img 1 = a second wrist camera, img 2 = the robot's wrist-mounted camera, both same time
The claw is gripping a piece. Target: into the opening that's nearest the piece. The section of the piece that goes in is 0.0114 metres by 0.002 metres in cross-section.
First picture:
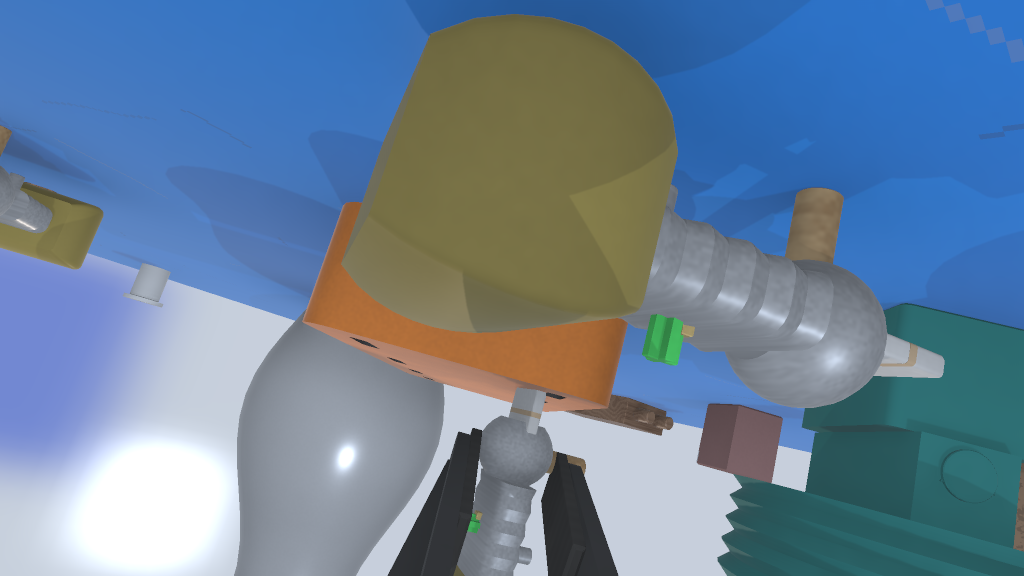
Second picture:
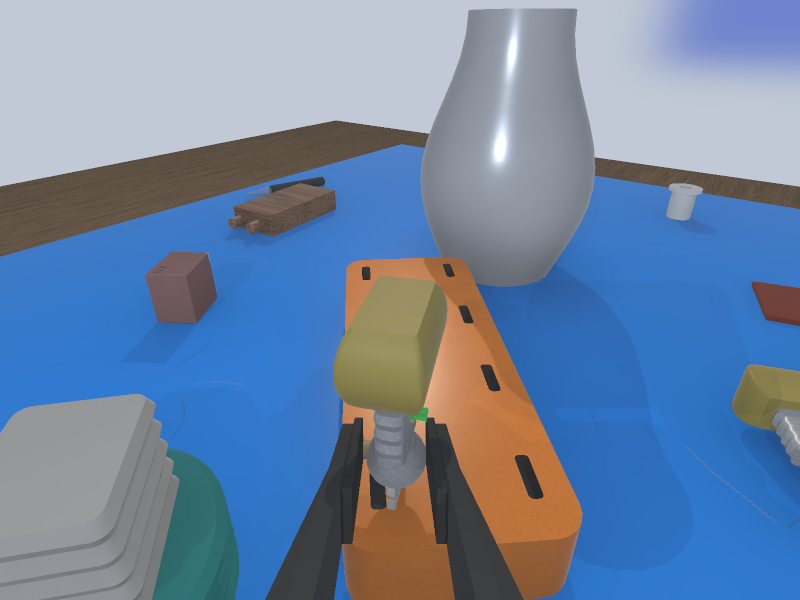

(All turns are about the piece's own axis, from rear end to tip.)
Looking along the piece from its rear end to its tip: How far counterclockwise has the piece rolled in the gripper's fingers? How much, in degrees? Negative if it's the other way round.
-13.2

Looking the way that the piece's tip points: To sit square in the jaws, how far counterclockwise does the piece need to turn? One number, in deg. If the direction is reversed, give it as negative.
13.2

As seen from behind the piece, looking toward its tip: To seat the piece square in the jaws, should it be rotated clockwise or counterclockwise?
Counterclockwise
